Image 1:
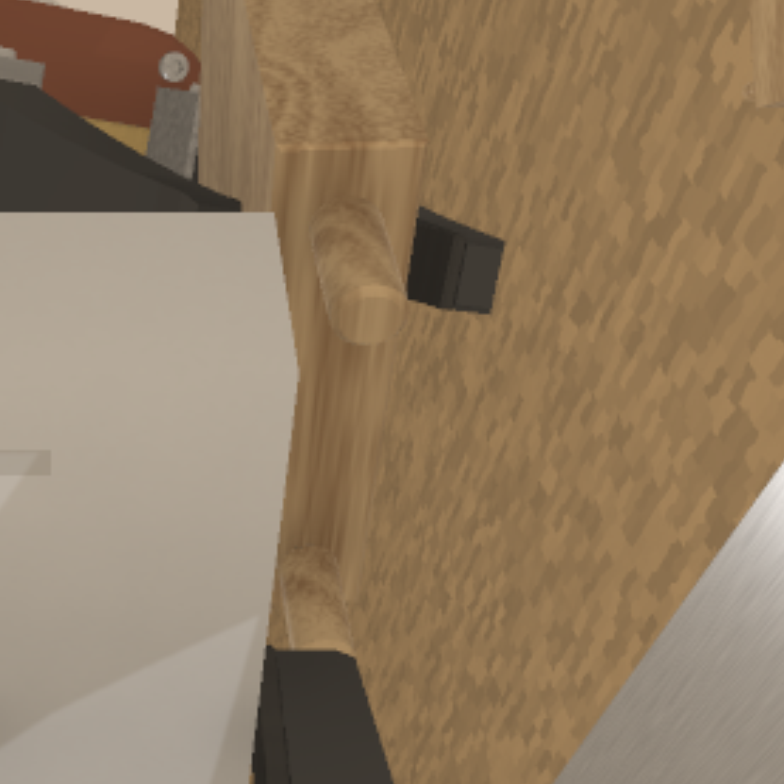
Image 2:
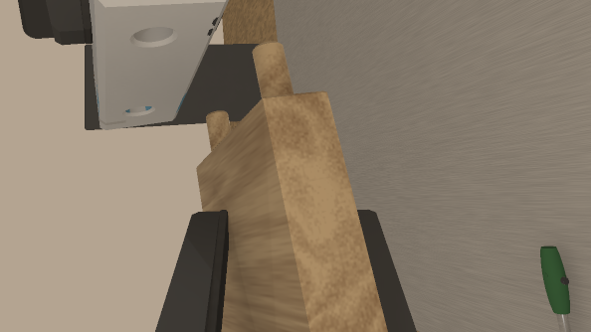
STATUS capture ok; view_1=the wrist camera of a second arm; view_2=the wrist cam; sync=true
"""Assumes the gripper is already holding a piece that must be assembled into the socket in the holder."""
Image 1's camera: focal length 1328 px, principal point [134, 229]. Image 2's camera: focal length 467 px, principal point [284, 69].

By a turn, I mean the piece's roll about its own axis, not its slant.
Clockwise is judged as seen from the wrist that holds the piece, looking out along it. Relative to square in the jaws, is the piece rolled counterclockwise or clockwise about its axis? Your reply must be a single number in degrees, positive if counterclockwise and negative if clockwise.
-21
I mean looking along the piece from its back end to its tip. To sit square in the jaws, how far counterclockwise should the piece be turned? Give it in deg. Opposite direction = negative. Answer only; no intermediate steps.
21
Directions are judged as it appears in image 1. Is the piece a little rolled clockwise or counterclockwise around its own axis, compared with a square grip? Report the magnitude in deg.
Counterclockwise, 21 degrees
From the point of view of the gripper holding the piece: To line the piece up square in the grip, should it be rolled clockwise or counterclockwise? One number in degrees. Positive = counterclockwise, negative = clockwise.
21
